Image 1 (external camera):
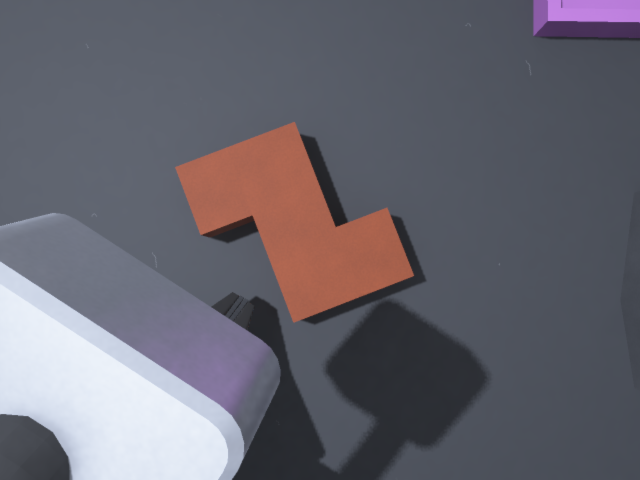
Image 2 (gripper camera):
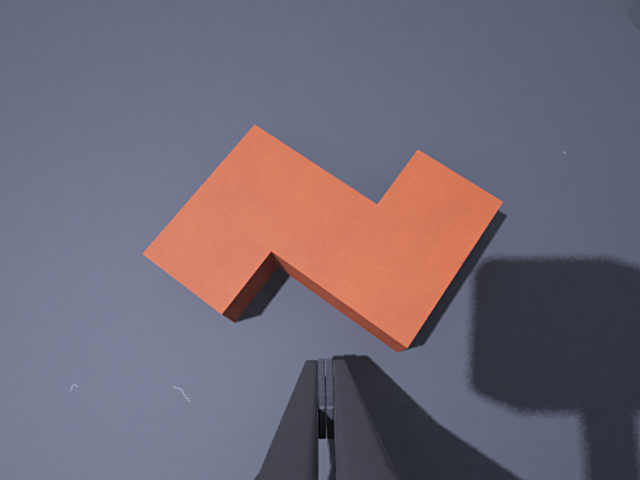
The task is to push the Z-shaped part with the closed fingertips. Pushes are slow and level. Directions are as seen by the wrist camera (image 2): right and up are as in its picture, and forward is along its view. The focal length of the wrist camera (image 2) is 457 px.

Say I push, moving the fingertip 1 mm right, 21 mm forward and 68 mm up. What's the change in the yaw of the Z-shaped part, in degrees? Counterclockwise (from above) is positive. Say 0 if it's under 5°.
43
